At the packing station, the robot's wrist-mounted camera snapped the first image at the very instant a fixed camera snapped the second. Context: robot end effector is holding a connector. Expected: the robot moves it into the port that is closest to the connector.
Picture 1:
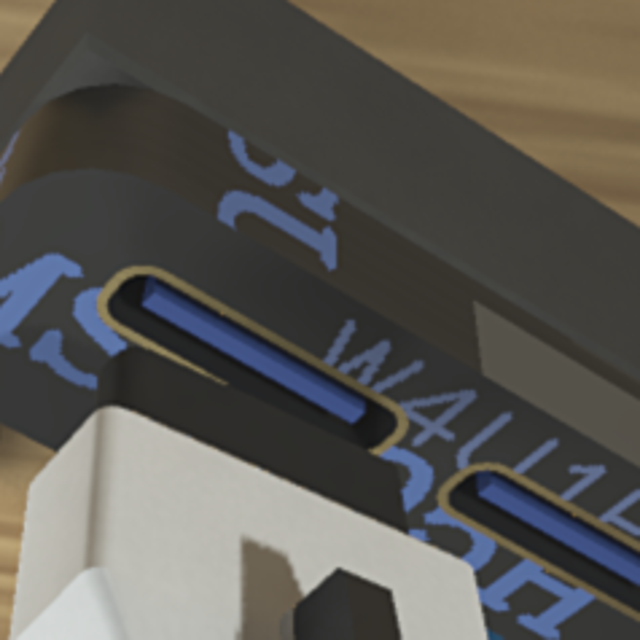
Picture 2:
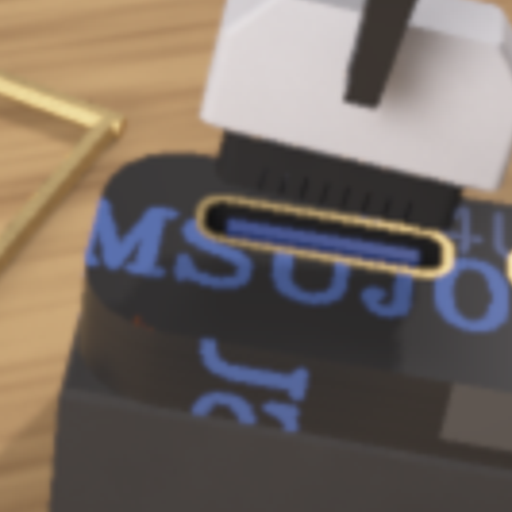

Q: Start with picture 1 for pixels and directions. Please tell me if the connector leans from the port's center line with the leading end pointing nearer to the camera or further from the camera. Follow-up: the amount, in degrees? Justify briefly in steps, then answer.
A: If it were straight, the connector would be seen about 50° from end-on
It's seen about 50° from end-on
Its back end leans 50 - 50 = 0°
=> 0°
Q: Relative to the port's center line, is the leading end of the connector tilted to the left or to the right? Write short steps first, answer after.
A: Leading end at (252, 426)
10 mm back along its center line: (257, 524)
If it were straight, that would be at (245, 523)
The difference has a component of 12.6 px to the right
At about 11.86 px/mm, that's 12.6 / 11.86 = 1.1 mm
Its back end leans asin(1.1 / 10) = 6° that way, so its leading end points to the left
=> left
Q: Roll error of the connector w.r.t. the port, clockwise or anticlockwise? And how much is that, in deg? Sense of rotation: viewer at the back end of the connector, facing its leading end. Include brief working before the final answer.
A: Across its leading end, its midline runs from (107, 360) to (386, 488)
Matched to the port, that would run from (107, 360) to (387, 488)
So it's rolled about 0°
=> 0°
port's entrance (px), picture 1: (255, 366)
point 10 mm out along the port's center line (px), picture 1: (248, 452)
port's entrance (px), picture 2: (323, 235)
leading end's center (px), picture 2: (332, 193)
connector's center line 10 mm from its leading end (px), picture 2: (350, 132)
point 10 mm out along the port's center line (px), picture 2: (334, 177)
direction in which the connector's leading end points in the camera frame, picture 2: [-0.16, 0.83, 0.53]
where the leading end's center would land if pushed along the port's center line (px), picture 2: (324, 235)
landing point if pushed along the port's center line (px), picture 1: (257, 366)
